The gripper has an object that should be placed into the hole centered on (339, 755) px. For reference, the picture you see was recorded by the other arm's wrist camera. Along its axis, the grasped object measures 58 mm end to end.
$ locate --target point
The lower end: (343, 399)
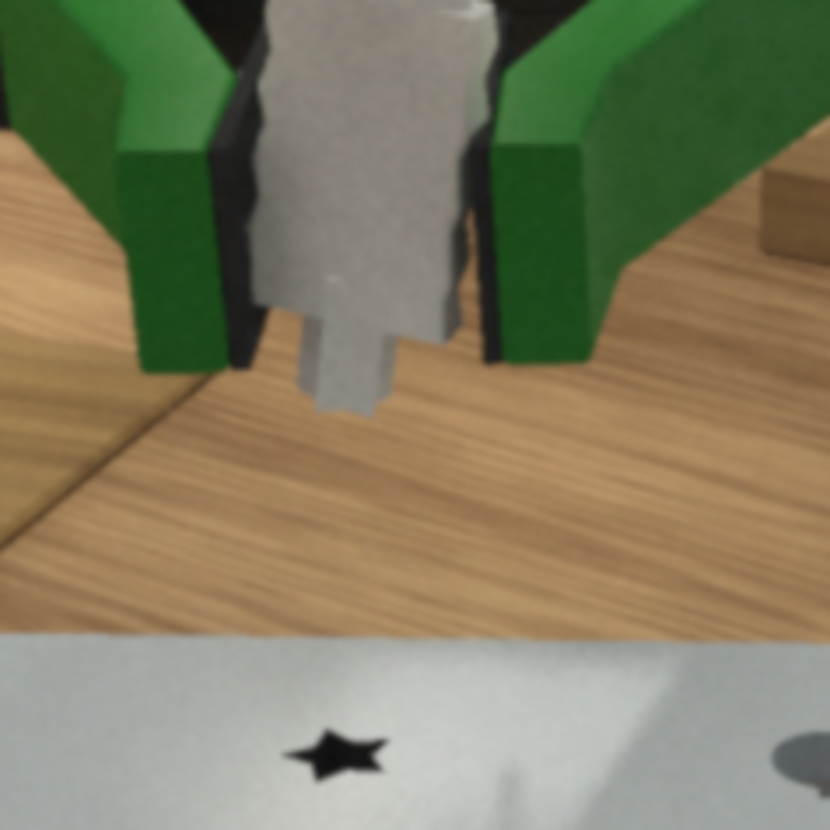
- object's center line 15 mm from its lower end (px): (365, 189)
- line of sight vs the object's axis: 67°
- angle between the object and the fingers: 91°
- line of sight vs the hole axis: 61°
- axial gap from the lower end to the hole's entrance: 20.1 mm
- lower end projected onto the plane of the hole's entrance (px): (352, 664)

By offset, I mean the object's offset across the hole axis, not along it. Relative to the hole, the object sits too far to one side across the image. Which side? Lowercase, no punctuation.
right

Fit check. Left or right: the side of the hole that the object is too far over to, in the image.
Right

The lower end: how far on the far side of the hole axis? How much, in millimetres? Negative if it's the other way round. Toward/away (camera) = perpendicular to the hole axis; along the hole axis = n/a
+13.3

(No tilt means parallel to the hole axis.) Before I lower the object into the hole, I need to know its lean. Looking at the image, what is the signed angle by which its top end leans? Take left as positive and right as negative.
-7°

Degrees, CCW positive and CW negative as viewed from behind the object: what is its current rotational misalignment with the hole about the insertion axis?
-12°
